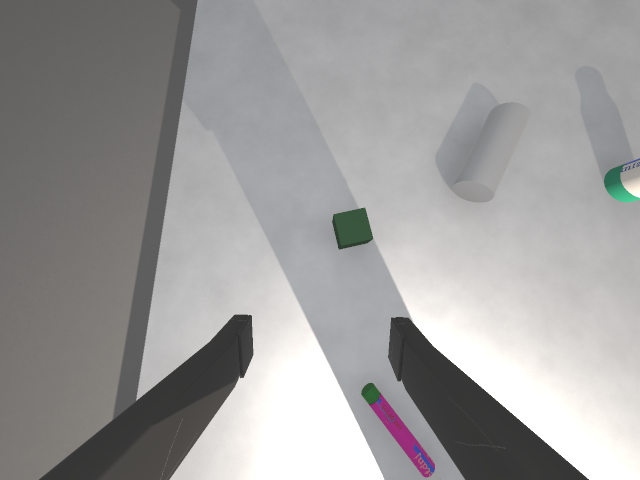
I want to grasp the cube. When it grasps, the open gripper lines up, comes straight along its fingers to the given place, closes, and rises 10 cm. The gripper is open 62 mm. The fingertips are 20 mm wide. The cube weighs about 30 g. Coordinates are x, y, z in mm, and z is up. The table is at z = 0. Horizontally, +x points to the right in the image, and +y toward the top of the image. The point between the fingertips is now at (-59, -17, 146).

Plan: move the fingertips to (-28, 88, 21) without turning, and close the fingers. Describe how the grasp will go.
It slips out as the fingers close.
